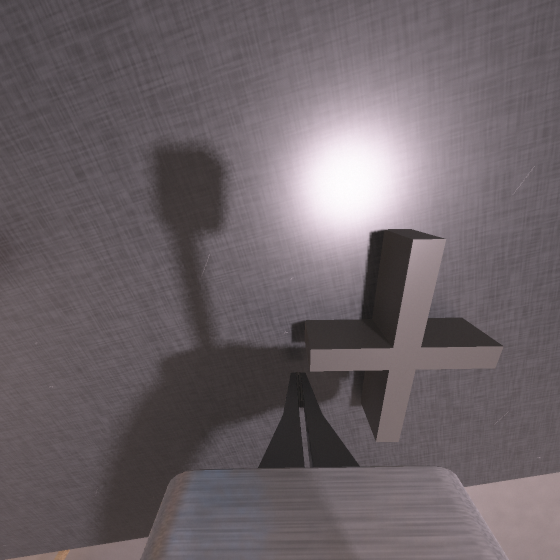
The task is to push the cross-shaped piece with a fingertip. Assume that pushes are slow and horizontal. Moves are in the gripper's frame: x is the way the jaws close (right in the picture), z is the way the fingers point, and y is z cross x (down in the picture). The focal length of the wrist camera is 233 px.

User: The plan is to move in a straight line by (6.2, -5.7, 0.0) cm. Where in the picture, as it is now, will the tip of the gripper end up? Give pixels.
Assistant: (400, 299)

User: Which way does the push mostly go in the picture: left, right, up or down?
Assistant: right

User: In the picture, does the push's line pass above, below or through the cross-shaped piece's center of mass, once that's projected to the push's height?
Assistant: Above it

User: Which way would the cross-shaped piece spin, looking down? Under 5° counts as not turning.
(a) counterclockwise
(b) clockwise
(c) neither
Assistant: b

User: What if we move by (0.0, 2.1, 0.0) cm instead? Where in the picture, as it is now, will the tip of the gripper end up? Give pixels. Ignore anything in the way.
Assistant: (297, 398)

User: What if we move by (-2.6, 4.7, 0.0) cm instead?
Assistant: (264, 424)
